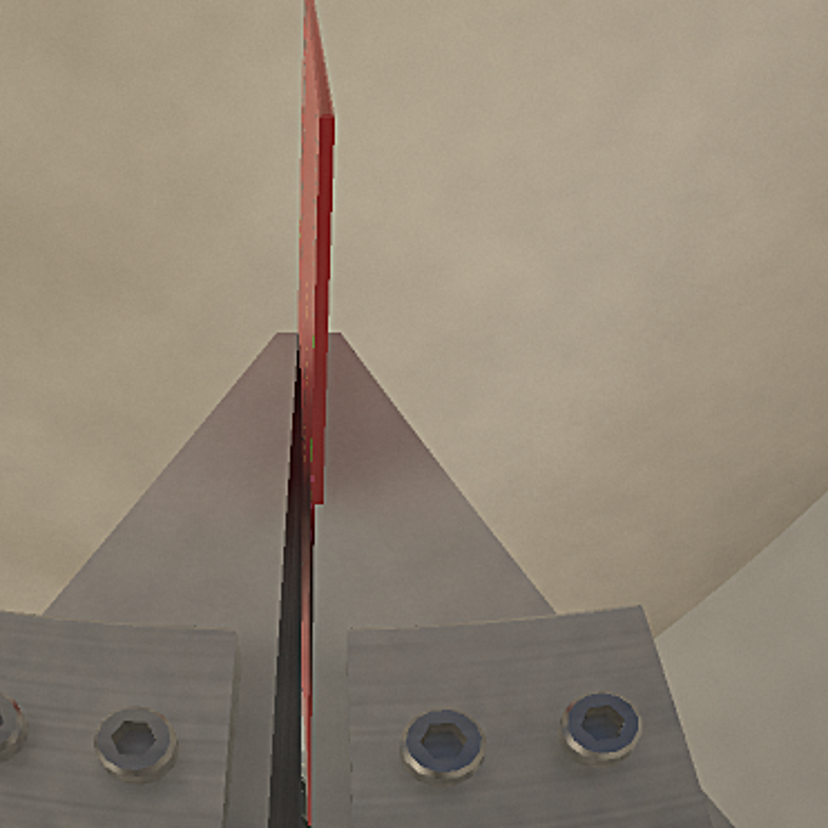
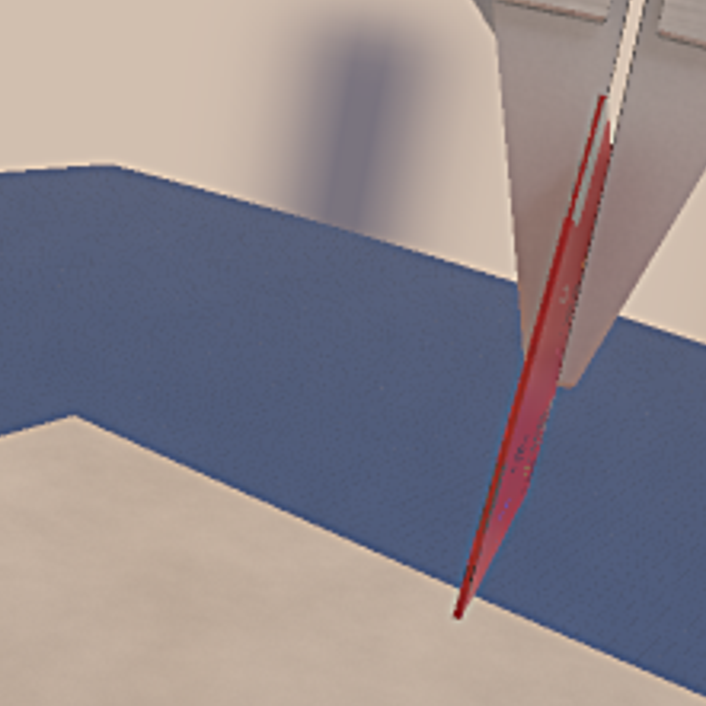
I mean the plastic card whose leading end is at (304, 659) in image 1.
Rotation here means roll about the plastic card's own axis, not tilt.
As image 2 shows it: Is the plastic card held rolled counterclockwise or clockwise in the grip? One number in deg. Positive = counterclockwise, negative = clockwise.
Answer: -2
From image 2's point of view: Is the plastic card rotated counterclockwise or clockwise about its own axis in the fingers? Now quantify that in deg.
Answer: 2° clockwise
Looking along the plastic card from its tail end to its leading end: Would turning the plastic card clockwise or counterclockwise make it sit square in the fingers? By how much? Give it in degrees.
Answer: 2° clockwise
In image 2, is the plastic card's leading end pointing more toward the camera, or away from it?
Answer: Toward
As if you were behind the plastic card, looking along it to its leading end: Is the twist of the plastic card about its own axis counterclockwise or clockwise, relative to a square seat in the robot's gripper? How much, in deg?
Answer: 2° counterclockwise
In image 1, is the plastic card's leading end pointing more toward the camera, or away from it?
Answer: Away
